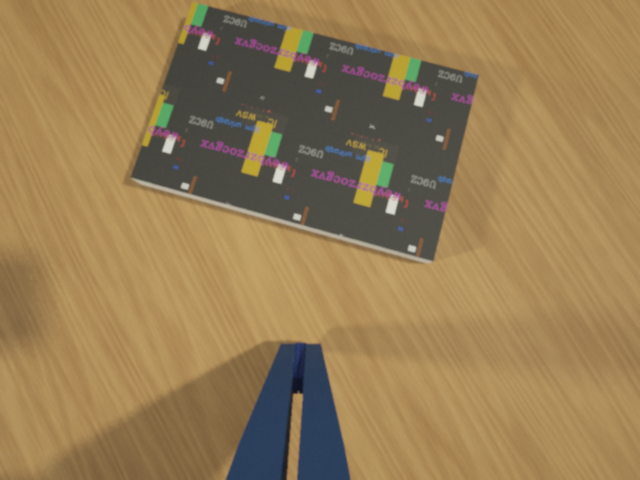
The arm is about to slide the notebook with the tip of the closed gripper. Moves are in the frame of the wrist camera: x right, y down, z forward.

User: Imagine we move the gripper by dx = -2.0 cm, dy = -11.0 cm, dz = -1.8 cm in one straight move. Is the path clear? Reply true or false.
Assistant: true

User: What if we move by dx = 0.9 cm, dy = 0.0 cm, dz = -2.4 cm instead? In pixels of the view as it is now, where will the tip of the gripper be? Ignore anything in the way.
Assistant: [319, 365]

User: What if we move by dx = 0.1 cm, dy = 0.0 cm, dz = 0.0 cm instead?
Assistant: [304, 349]
